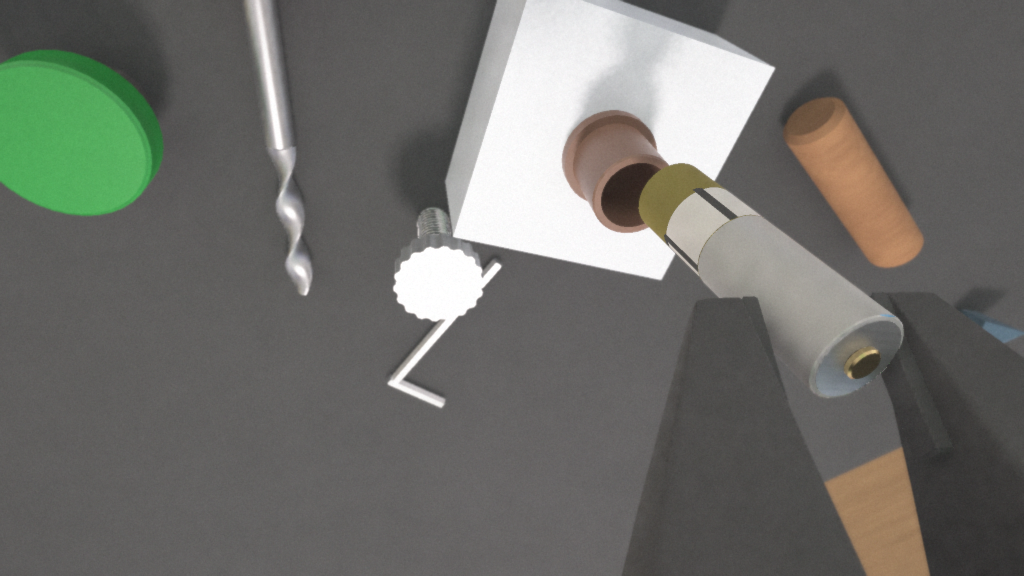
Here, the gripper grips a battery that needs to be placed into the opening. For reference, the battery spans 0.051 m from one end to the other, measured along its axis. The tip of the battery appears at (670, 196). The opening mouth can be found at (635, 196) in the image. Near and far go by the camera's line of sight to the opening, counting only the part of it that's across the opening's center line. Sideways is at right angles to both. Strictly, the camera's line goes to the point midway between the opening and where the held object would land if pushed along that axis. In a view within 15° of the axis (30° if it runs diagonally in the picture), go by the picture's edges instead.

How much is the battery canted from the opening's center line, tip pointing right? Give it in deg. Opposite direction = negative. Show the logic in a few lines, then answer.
Tip at (670, 196)
50 mm back along its center line: (858, 359)
If it were straight, that would be at (809, 368)
The difference has a component of 46.4 px right
At about 8.07 px/mm, that's 46.4 / 8.07 = 5.7 mm
Its back end leans asin(5.7 / 50) = 7° that way, so its tip points left
So: -7
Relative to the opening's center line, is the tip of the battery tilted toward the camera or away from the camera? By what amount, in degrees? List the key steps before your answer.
If it were straight, the battery would be seen about 35° from end-on
It's seen about 41° from end-on
Its back end leans 41 - 35 = 6° away from the camera, so its tip points toward the camera
So: Toward, 6°
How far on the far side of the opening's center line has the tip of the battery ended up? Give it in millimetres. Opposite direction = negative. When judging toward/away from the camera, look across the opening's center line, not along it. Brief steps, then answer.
Tip at (670, 196), opening at (635, 196)
Gap along the axis ≈ 12.7 mm
Pushed straight in, it lands at (649, 169)
Its miss has a component of 12.5 px toward the camera
Scale that way ≈ 3.9 px/mm
Offset = 12.5 / 3.9 = 3.2 mm
So: -3.2
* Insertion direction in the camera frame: [-0.15, -0.57, 0.81]
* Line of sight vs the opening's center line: 33°
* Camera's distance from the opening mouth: 13.8 cm
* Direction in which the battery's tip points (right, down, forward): [-0.29, -0.55, 0.78]
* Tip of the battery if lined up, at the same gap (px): (655, 224)
